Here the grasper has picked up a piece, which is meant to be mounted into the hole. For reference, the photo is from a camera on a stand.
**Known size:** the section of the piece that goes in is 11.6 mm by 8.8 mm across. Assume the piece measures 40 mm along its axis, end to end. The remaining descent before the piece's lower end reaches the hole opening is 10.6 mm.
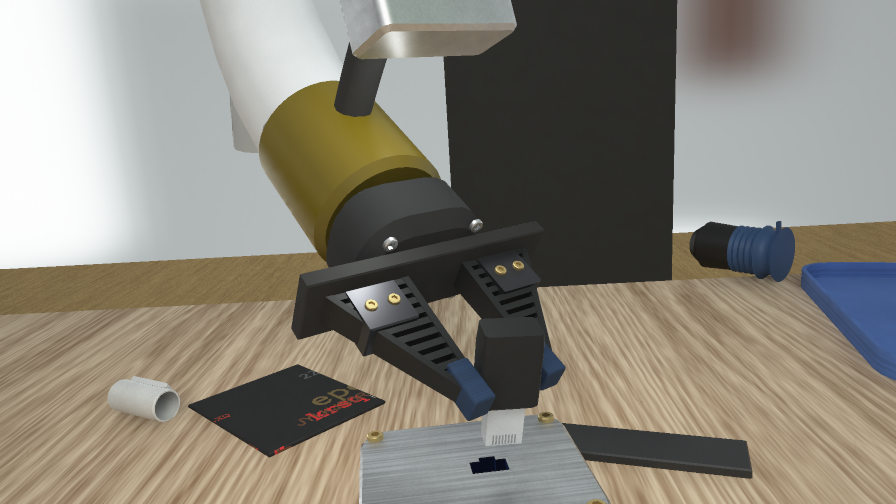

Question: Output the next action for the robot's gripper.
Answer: Swing the piece's top 6 deg to the left and 9 deg away from the viewer, pivoting on its bottom. Twist it 3 deg clockwise, as seen from its top. Shift the piece 4.1 mm to the left and 1.7 mm away from the viewer. Then slide it straight in.
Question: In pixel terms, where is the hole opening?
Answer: (489, 466)
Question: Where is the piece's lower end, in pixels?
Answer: (500, 438)
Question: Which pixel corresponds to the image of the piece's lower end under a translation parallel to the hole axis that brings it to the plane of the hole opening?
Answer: (502, 468)
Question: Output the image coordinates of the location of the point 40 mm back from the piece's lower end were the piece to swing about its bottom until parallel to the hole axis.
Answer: (495, 318)
